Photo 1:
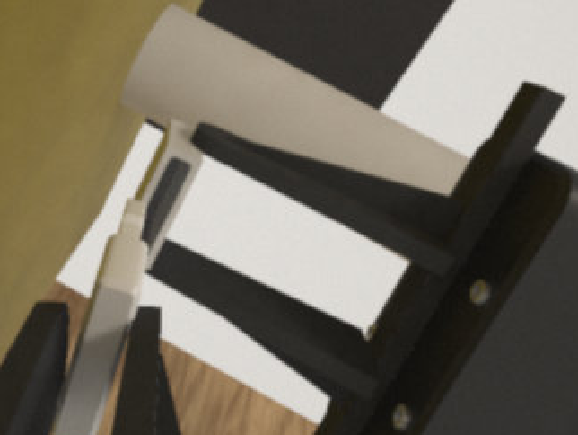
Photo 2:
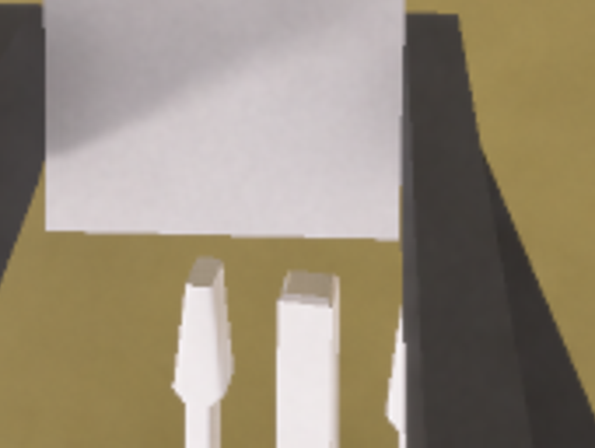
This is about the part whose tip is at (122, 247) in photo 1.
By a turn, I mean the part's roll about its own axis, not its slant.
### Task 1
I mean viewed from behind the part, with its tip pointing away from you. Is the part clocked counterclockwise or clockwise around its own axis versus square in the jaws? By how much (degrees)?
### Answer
clockwise, 15°
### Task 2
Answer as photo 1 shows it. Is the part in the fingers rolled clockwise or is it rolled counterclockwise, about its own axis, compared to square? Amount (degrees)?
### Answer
clockwise, 15°
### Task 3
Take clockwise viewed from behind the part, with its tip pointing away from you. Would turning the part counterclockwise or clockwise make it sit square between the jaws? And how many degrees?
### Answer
counterclockwise, 15°
